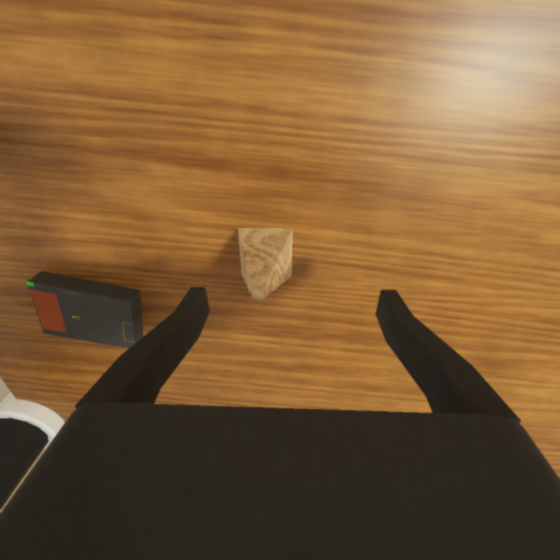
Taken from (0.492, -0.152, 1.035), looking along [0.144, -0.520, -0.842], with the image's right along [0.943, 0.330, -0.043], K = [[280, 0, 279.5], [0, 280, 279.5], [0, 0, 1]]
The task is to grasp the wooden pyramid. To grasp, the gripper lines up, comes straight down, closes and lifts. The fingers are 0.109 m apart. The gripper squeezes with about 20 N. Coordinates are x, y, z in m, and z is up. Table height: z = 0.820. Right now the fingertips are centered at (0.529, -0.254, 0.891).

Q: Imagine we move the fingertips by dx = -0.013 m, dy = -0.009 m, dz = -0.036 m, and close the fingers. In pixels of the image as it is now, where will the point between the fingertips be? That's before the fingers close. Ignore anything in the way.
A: (271, 277)

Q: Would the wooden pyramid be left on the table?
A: No.
